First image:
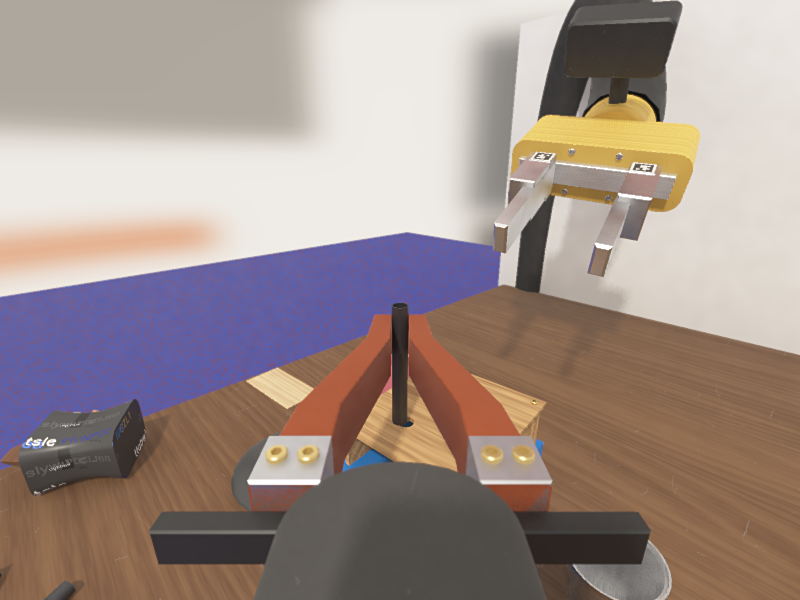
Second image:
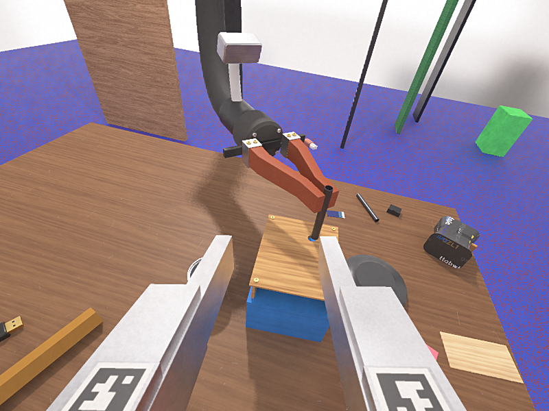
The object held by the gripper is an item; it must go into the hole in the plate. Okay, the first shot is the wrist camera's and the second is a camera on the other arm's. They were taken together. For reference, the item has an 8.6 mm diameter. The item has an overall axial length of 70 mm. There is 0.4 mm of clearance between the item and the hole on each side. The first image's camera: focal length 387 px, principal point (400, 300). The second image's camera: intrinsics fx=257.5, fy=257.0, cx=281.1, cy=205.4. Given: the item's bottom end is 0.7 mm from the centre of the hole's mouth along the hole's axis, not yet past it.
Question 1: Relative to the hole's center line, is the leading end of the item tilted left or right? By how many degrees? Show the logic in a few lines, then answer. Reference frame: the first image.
Leading end at (399, 420)
50 mm back along its center line: (399, 341)
If it were straight, that would be at (399, 341)
The difference has a component of 0.2 px right
At about 1.89 px/mm, that's 0.2 / 1.89 = 0.1 mm
Its upper end leans asin(0.1 / 50) = 0° that way
Answer: 0 deg

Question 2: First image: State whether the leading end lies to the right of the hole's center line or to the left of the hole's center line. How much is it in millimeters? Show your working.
Leading end at (399, 420), hole at (405, 422)
Gap along the axis ≈ 0.7 mm
Pushed straight in, it lands at (399, 421)
Its miss has a component of 6.2 px left
Scale that way ≈ 1.75 px/mm
Offset = 6.2 / 1.75 = 3.5 mm
Answer: 3.5 mm left
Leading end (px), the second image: (314, 237)
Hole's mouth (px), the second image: (311, 238)
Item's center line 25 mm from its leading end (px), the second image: (319, 221)
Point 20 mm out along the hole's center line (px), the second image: (315, 226)
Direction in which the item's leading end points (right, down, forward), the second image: [-0.11, 0.74, 0.66]
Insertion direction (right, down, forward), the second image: [-0.11, 0.74, 0.66]
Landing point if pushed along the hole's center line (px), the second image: (314, 237)
